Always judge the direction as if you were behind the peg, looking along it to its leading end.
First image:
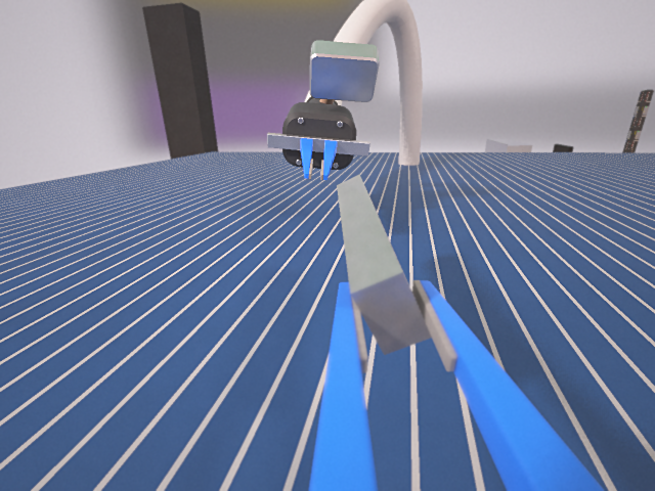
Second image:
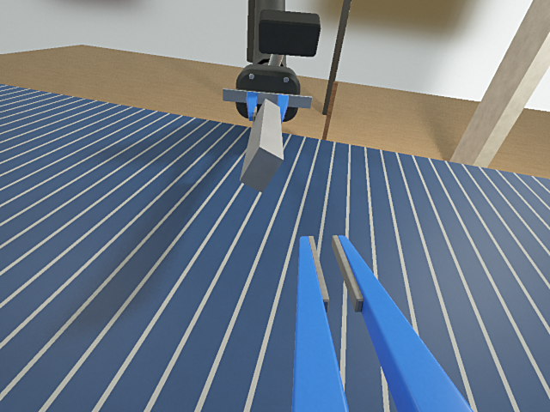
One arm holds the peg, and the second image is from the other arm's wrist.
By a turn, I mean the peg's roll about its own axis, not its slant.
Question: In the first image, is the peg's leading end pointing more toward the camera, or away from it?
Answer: away

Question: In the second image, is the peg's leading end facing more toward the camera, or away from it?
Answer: toward

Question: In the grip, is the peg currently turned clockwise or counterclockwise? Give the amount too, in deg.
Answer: counterclockwise, 25 deg

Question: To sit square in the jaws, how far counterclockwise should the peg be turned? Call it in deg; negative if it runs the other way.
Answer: -25
